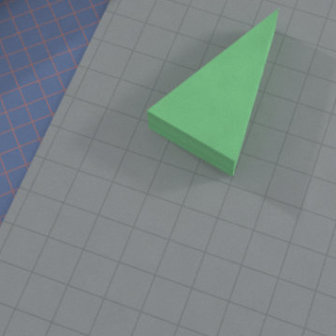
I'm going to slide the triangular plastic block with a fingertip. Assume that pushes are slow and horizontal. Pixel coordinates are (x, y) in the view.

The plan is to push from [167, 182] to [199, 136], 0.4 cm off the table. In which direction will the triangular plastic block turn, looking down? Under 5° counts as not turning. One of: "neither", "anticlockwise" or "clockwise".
neither
